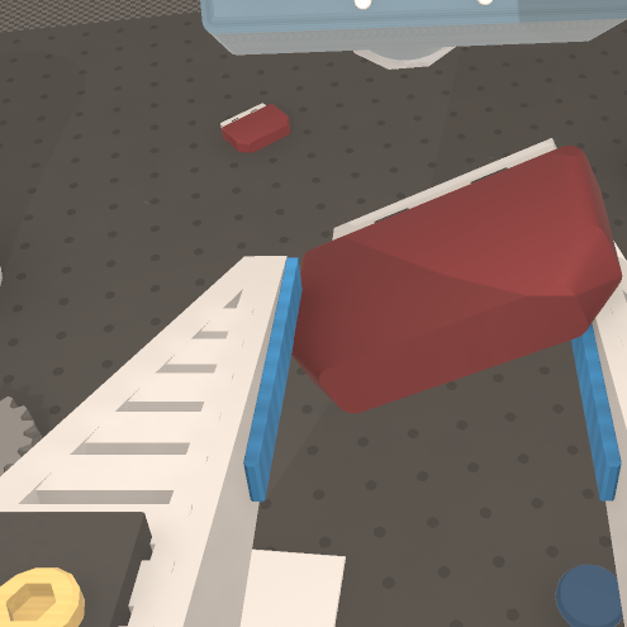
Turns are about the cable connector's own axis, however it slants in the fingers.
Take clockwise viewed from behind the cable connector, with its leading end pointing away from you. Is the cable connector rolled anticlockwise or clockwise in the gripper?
Anticlockwise
